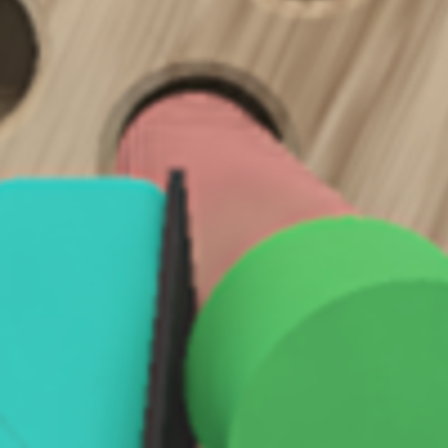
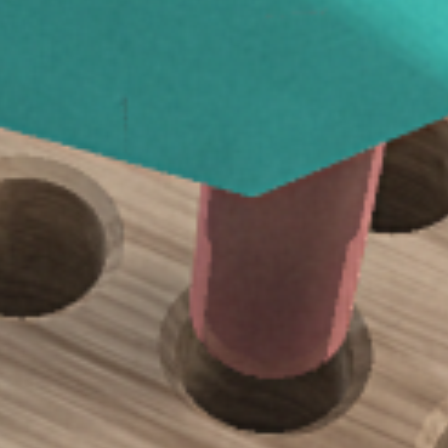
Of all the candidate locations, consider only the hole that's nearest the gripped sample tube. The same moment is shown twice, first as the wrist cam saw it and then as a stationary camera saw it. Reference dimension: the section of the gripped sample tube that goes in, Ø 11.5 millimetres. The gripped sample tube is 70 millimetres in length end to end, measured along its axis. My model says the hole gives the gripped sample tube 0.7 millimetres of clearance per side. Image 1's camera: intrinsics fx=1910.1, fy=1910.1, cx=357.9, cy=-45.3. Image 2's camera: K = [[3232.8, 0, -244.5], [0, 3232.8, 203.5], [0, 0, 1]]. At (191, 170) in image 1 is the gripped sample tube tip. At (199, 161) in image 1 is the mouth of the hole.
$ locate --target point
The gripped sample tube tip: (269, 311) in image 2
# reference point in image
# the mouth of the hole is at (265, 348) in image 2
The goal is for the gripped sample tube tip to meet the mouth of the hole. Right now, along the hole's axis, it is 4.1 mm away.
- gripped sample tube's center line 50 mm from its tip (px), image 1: (313, 333)
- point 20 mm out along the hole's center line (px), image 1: (191, 210)
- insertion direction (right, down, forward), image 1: [-0.06, -0.05, 1.00]
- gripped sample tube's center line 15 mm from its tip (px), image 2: (283, 213)
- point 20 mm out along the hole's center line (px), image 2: (284, 183)
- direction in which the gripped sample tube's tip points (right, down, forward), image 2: [0.07, 0.47, 0.88]
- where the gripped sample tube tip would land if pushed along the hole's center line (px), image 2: (265, 343)
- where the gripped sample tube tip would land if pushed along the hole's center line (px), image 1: (193, 161)
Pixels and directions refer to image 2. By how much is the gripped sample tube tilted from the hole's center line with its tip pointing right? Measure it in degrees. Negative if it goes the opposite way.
-1
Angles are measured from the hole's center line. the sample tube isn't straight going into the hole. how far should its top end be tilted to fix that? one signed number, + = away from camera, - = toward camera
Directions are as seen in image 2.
+8°
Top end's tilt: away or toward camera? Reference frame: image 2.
toward
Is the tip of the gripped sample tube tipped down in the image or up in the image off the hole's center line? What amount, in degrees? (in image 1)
0°
